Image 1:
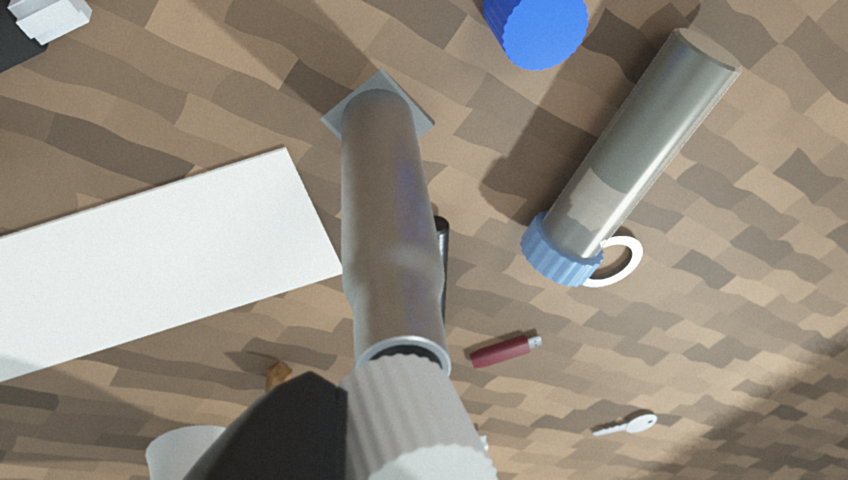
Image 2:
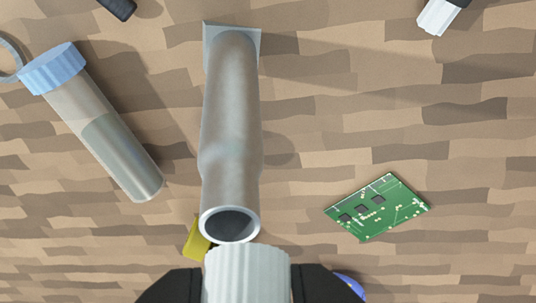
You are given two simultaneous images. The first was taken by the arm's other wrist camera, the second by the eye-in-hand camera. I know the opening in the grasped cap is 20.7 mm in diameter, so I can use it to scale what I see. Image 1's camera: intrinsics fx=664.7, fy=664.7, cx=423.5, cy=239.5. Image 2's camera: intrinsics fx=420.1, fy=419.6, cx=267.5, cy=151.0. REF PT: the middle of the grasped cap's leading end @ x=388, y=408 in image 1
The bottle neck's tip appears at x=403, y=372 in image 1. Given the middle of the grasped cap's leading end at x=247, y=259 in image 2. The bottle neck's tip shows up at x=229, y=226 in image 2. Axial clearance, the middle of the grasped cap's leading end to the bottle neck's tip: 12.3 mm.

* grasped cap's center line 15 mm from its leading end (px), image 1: x=411, y=470
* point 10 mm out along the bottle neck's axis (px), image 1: x=407, y=411
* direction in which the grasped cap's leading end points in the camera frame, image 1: [-0.30, -0.48, 0.83]
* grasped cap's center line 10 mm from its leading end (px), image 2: x=246, y=293
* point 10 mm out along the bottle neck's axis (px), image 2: x=229, y=253
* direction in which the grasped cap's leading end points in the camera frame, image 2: [0.01, -0.81, 0.59]
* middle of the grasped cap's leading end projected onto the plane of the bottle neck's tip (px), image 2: x=247, y=226
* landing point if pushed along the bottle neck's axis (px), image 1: x=384, y=359

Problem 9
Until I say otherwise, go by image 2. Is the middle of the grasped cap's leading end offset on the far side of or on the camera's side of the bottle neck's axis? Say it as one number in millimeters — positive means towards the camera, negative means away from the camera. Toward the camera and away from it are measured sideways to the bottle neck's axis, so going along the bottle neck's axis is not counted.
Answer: 0.0

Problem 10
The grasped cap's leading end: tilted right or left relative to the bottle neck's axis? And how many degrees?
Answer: right, 3.3 degrees

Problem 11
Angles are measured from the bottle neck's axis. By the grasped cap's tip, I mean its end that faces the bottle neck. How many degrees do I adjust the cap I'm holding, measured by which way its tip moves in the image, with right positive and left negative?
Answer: -3.3°

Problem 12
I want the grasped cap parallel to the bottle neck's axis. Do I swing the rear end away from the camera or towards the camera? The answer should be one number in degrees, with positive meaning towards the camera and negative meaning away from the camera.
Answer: 12.8

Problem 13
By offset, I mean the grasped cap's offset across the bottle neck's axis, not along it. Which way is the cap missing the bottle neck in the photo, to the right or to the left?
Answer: It's missing it to the right.

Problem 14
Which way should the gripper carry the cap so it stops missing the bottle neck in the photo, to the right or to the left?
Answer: It should carry it to the left.
